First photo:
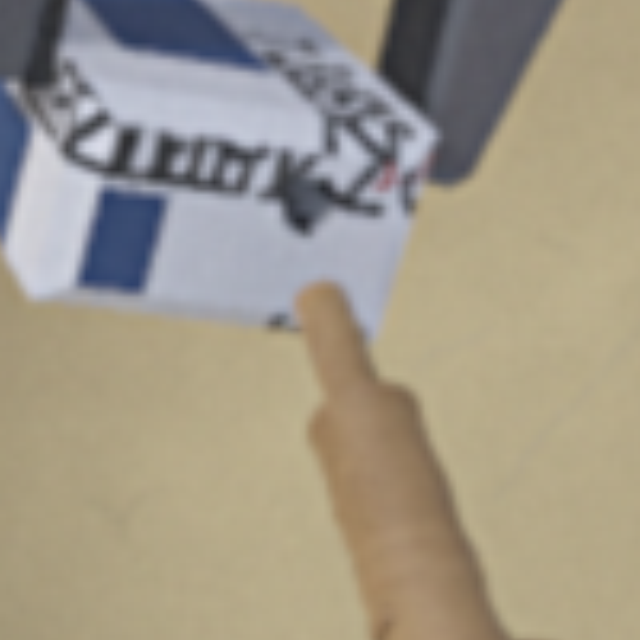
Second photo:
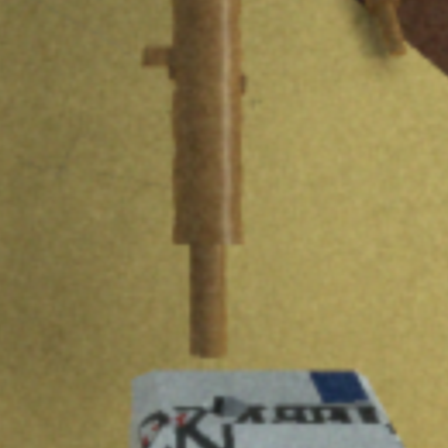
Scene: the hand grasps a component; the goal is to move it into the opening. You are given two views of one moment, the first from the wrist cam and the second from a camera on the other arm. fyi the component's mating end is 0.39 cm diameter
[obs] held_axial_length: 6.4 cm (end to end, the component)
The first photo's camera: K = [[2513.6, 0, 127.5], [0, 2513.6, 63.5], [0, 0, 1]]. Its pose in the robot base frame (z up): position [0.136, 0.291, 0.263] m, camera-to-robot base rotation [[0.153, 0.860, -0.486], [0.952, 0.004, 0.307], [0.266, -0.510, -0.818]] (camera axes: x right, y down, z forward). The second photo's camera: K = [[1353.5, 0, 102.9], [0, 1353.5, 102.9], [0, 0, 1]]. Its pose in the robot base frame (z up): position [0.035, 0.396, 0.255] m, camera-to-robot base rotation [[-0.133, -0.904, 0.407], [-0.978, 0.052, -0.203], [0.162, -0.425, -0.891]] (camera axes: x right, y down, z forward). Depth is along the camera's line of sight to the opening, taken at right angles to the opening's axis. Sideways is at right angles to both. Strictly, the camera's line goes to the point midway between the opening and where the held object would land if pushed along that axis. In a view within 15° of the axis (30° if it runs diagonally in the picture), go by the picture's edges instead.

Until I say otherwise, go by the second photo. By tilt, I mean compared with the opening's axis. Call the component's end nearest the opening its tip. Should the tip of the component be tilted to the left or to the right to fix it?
The tip should be tilted to the left.

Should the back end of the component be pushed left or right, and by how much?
Right, 3°

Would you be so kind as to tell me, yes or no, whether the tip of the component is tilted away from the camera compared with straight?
No

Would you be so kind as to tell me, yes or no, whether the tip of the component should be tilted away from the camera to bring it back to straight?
Yes

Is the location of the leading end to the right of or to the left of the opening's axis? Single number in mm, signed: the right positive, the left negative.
-2.1

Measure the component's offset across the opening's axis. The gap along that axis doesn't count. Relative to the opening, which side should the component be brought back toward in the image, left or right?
Right

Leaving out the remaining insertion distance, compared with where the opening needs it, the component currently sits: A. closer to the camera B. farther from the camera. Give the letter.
B
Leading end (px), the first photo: (319, 299)
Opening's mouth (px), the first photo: (311, 206)
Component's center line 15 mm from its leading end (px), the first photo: (376, 458)
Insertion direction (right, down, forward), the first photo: [-0.27, -0.33, 0.91]
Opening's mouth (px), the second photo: (225, 406)
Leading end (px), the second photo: (208, 355)
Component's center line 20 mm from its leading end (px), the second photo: (207, 166)
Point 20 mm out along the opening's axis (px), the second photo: (235, 222)
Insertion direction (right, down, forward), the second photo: [-0.02, 0.97, 0.26]
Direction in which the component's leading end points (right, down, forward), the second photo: [0.00, 1.00, -0.05]
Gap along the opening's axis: 3.0 mm
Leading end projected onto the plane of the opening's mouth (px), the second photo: (207, 381)
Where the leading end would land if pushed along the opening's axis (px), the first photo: (305, 281)

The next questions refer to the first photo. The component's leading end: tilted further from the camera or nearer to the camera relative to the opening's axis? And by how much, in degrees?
12° nearer

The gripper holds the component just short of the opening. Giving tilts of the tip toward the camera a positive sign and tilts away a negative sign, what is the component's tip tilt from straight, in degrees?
+12°

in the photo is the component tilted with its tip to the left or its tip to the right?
right

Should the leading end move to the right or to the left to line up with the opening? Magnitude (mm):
3.7 mm right
